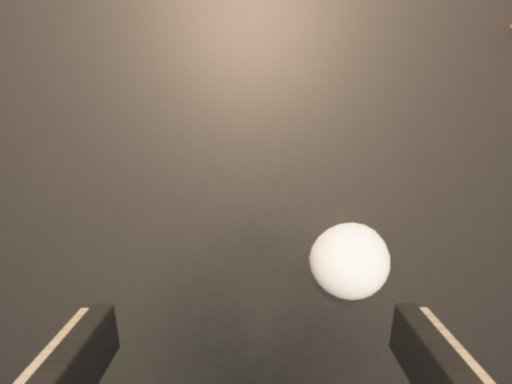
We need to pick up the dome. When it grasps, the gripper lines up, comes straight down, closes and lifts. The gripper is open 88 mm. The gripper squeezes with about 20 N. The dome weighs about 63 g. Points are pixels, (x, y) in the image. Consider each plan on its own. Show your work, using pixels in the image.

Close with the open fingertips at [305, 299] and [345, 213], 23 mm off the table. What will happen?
Way in: clear.
The fingers overlap it by 5 mm from their tips.
They meet a corner or a slope.
That's too steep for friction to hold.
Answer: It slips out as the fingers close.

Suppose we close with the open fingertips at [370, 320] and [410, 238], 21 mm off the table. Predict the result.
Way in: clear.
The fingers overlap it by 4 mm from their tips.
They meet a corner or a slope.
That's too steep for friction to hold.
Answer: It slips out as the fingers close.
